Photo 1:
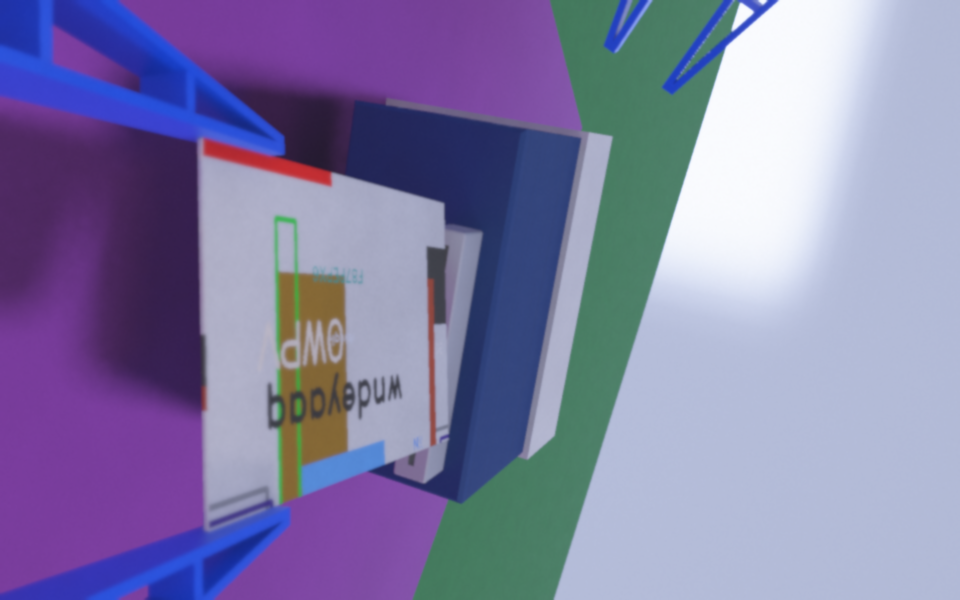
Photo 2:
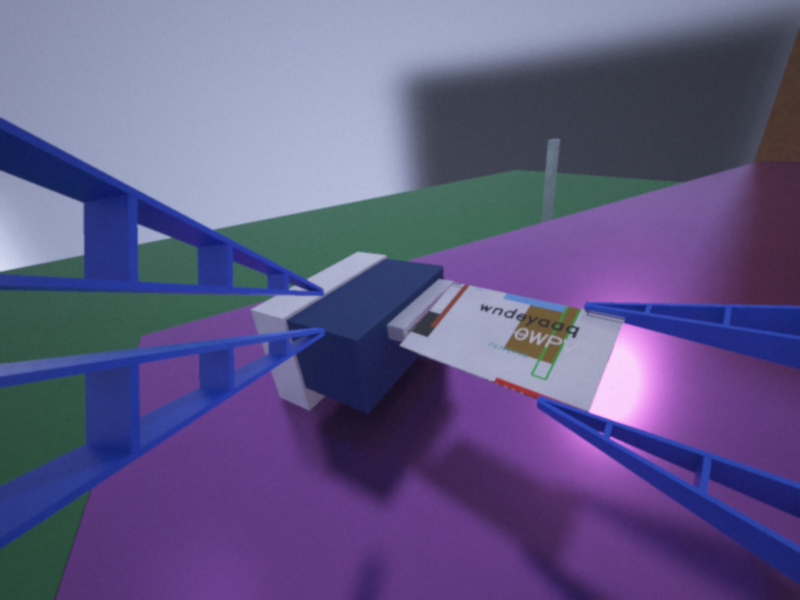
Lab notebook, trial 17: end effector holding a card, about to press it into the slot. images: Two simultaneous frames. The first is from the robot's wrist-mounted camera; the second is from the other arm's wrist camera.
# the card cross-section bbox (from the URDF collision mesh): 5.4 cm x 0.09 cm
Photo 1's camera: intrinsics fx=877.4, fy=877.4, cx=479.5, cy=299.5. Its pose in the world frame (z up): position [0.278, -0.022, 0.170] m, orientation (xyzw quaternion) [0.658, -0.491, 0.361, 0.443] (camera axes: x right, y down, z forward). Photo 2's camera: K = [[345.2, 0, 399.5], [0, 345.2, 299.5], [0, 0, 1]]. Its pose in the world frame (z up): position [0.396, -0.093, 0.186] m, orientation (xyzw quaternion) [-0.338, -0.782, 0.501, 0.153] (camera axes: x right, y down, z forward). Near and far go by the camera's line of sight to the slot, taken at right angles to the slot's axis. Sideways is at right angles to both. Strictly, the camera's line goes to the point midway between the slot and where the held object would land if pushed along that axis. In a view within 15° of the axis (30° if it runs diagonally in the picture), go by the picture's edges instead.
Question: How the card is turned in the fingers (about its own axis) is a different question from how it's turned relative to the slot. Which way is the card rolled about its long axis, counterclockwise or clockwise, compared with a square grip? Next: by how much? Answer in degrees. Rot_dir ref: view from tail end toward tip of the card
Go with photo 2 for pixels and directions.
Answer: 0°
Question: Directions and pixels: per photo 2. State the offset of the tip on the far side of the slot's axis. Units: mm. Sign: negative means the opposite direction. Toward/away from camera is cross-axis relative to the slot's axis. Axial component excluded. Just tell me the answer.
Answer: -11.3
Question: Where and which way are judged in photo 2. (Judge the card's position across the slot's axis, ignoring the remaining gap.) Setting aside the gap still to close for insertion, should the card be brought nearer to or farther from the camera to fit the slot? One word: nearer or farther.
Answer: farther
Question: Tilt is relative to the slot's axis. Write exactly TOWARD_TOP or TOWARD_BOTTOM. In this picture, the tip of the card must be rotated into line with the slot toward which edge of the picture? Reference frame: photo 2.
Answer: TOWARD_BOTTOM
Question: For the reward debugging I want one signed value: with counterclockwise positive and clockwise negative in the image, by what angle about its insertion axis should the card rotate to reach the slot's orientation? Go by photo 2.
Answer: -14°
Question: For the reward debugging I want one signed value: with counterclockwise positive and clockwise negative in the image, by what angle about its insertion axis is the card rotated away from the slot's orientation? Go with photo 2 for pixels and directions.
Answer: 14°
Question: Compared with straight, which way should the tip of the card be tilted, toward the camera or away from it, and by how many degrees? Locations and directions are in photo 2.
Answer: Toward the camera, 7°
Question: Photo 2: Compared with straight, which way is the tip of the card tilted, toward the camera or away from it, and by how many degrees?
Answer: Away from the camera, 7°
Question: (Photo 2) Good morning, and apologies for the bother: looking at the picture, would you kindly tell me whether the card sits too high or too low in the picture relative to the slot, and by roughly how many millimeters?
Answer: Too low, by 2.1 mm
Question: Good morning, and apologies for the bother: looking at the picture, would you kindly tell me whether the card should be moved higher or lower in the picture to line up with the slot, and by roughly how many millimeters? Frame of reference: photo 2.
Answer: Higher, by 2.1 mm
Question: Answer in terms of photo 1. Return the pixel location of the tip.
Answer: (444, 321)
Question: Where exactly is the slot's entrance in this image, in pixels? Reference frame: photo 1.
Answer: (427, 358)
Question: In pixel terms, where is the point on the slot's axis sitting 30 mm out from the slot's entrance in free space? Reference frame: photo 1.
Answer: (364, 385)
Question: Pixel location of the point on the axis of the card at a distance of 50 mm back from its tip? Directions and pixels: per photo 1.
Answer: (334, 327)
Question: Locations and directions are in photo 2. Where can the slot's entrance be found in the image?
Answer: (432, 308)
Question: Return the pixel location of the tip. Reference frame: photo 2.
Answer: (428, 312)
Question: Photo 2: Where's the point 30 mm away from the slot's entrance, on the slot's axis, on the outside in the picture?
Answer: (482, 318)
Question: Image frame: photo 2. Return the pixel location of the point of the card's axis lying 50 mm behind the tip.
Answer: (518, 337)
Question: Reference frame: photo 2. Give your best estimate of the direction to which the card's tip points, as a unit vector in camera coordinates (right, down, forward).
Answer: [-0.77, -0.21, 0.61]
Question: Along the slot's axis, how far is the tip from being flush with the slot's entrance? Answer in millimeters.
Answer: 3.6 mm
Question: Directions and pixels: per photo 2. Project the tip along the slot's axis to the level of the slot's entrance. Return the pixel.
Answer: (422, 310)
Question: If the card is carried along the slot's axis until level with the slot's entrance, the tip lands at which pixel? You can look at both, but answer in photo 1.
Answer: (451, 319)
